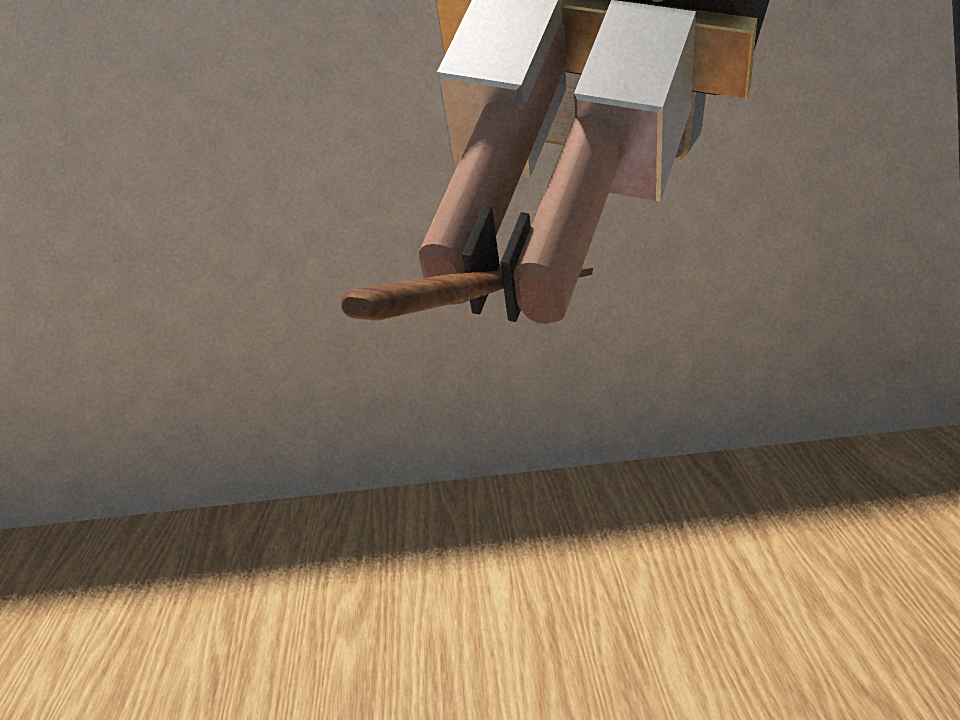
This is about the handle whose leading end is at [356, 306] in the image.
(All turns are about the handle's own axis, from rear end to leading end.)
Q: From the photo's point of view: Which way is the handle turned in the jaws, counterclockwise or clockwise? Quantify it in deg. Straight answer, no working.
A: counterclockwise, 4.7 degrees
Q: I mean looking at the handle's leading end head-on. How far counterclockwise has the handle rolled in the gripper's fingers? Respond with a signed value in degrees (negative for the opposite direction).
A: +4.7
